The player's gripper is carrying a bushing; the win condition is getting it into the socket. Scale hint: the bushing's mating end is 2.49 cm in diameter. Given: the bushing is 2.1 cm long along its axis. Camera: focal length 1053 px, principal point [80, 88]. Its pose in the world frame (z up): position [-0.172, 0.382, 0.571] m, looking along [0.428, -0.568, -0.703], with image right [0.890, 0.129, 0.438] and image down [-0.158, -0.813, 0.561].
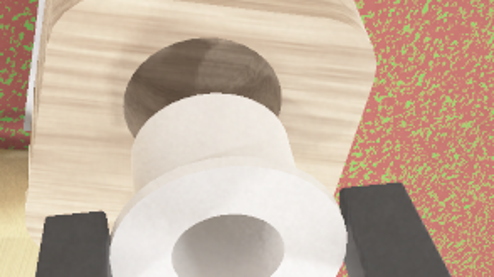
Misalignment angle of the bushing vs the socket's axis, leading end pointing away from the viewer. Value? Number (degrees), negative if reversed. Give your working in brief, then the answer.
Leading end at [209, 155]
20 mm back along its center line: [226, 248]
If it were straight, that would be at [222, 243]
The difference has a component of 5.1 px away from the viewer
At about 5.14 px/mm, that's 5.1 / 5.14 = 1.0 mm
Its back end leans asin(1.0 / 20) = 3° that way, so its leading end points toward the viewer
So: -3
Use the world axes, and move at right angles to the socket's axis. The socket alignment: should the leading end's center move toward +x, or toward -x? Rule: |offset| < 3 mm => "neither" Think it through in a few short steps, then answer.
Move to the right ≈ 0.1 mm, along [0.85, 0.31, 0.42]
Move away from the viewer ≈ -4.3 mm, along [0.28, -0.95, 0.14]
x: 0.1 × 0.85 + -4.3 × 0.28 = -1.1 mm
So: neither
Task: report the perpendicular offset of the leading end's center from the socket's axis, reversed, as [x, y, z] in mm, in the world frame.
[-1.1, 4.1, -0.6]
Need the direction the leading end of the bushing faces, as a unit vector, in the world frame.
[0.41, 0.04, -0.91]
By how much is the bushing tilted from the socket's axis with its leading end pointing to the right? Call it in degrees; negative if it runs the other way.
-1
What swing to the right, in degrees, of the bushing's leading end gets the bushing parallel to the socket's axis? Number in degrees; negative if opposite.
1
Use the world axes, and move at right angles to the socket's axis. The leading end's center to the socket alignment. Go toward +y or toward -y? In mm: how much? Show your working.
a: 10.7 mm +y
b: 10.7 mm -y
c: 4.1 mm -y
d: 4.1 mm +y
Move to the right ≈ 0.1 mm, along [0.85, 0.31, 0.42]
Move away from the viewer ≈ -4.3 mm, along [0.28, -0.95, 0.14]
y: 0.1 × 0.31 + -4.3 × -0.95 = 4.1 mm
So: d
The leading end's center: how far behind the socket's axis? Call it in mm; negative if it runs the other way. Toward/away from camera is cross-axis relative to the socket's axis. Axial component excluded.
4.3
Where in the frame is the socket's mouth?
[202, 104]
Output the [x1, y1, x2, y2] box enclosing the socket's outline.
[123, 37, 281, 166]
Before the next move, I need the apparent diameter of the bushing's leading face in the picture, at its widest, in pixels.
158
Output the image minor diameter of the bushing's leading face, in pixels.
117
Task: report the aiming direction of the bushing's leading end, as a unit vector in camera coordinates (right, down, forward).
[-0.02, -0.61, 0.79]
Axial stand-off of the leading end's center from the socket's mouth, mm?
7.8 mm
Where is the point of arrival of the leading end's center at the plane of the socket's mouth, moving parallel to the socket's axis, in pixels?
[204, 125]
